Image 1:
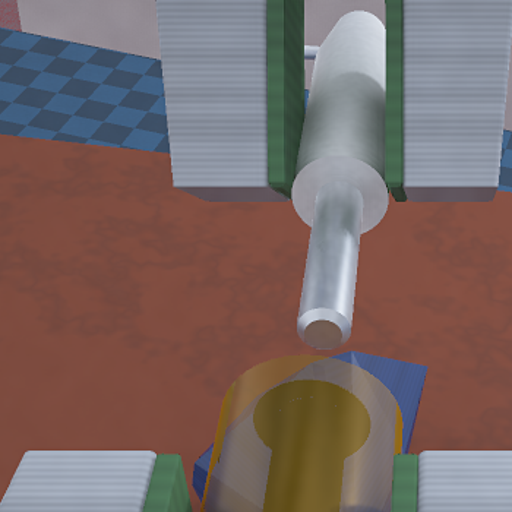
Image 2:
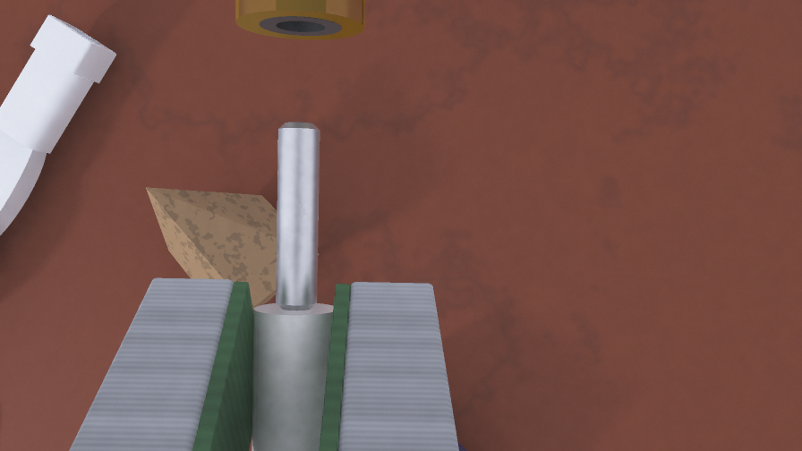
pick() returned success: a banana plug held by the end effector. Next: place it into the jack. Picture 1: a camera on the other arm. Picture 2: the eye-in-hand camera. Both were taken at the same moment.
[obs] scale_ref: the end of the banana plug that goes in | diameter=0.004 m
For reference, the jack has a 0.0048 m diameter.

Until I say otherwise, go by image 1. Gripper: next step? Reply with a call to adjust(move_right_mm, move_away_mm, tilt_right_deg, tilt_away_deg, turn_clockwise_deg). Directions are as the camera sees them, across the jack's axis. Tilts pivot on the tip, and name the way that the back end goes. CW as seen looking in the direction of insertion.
adjust(0.0, 0.0, 0, 0, 0)
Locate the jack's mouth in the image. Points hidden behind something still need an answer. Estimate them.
(312, 423)
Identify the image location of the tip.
(323, 334)
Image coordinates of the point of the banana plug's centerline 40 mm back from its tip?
(355, 72)
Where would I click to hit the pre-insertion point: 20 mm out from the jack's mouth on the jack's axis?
(333, 248)
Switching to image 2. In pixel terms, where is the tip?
(299, 123)
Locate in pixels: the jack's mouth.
(300, 26)
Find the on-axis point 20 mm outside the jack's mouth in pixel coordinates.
(297, 233)
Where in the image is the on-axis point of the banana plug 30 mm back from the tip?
(294, 429)
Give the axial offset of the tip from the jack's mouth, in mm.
9.3 mm
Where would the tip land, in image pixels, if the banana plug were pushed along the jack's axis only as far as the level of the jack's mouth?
(300, 26)
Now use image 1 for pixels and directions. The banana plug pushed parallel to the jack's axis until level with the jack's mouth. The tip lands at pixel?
(312, 423)
